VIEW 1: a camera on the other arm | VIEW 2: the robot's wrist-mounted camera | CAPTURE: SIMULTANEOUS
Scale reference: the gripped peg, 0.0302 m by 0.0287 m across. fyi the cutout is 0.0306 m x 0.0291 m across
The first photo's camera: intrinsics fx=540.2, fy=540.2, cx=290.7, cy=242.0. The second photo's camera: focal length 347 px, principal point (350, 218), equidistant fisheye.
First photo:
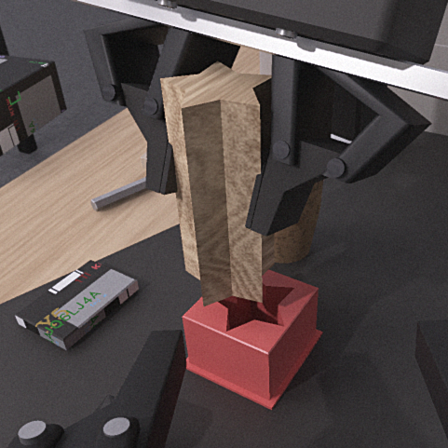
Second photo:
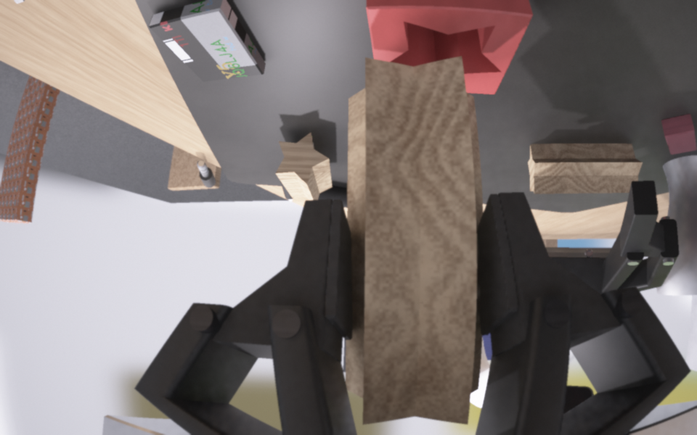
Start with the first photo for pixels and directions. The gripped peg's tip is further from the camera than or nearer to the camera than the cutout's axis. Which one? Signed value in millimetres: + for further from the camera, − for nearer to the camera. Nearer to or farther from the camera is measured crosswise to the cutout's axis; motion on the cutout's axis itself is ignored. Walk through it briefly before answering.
The first photo: tip at (231, 277), cutout at (252, 301)
The second photo: tip at (412, 86), cutout at (444, 57)
Let g be the gap along the axis, d the offset away from the first photo's camera, and s the offset to the right in the first photo
s ≈ -6.7 mm
In the first photo it looks 8.3 mm out along the axis: 0.72 g + 0.69 d + 0.02 s = 8.3
In the second photo it looks 6.2 mm out along the axis: 0.82 g - 0.51 d - 0.25 s = 6.2
Solving: g = 8.0 mm, d = 3.9 mm
Answer: 3.9

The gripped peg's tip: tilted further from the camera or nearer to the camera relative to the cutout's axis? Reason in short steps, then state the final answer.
If it were straight, the gripped peg would be seen about 49° from end-on
It's seen about 47° from end-on
Its rear end leans 49 - 47 = 2° nearer to the camera, so its tip points further from the camera
Answer: Further

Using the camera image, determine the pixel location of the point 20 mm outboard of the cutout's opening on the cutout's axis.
(250, 255)

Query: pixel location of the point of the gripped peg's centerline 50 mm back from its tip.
(223, 146)

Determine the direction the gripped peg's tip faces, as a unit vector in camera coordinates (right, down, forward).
[-0.03, 0.77, 0.64]

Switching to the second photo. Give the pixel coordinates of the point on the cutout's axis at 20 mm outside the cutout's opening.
(449, 135)

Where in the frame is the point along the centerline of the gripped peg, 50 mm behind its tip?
(416, 318)

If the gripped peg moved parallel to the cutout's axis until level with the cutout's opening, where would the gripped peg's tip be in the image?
(411, 58)

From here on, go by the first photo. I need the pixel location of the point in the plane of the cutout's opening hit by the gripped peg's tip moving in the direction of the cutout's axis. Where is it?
(232, 294)
